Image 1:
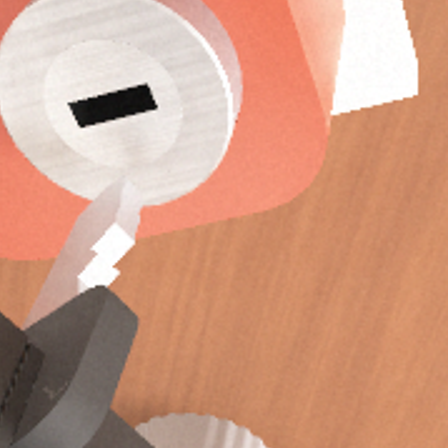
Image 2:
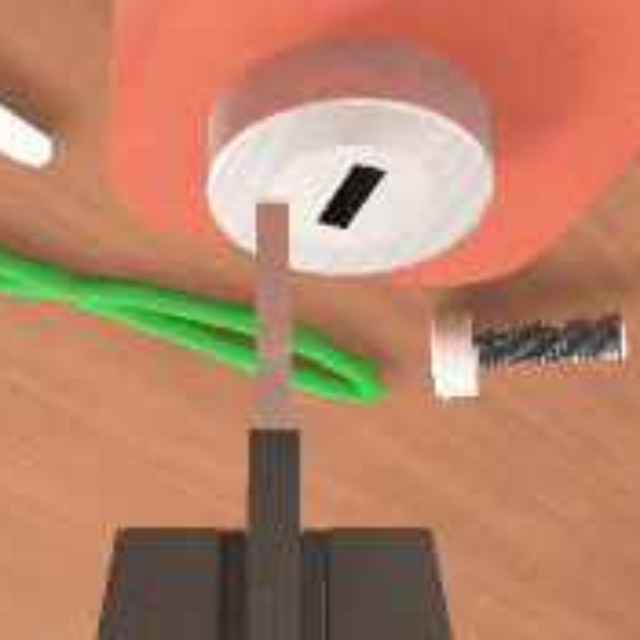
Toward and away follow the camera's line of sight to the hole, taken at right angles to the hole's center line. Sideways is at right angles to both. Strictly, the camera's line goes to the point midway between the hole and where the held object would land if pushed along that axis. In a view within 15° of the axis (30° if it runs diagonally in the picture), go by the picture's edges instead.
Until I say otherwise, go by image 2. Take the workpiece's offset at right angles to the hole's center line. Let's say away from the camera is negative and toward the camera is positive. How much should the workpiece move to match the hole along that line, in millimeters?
-4.2 mm

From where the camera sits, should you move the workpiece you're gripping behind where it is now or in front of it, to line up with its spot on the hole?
Behind

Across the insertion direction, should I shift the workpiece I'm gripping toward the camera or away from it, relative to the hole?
I should shift it away from the camera.

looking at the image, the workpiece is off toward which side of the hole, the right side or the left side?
the left side

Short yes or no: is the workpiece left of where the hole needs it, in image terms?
Yes

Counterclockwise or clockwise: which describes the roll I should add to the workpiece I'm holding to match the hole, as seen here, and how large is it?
Clockwise, 21°.

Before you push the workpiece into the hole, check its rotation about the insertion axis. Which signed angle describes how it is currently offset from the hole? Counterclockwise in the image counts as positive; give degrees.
+21°

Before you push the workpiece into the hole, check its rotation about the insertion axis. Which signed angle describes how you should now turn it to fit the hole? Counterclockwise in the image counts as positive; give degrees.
-21°
